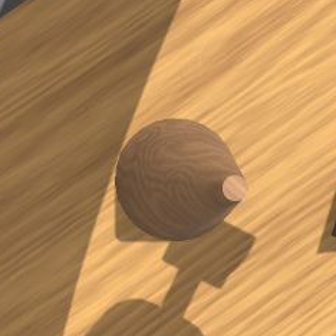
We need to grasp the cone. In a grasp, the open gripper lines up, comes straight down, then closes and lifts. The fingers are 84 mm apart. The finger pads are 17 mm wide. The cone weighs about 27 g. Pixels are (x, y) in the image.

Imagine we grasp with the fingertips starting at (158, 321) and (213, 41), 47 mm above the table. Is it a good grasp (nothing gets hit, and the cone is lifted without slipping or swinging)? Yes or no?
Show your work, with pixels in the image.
Way in: clear.
The fingers overlap it by 22 mm from their tips.
Width at the pads: 18 mm
Once gripped, the pads press on it about 15° from head-on.
Weight: about 27 g
Center of mass: (189, 181), 4 mm horizontally from the middle of where it's gripped
The pads can hold that.
Answer: Yes
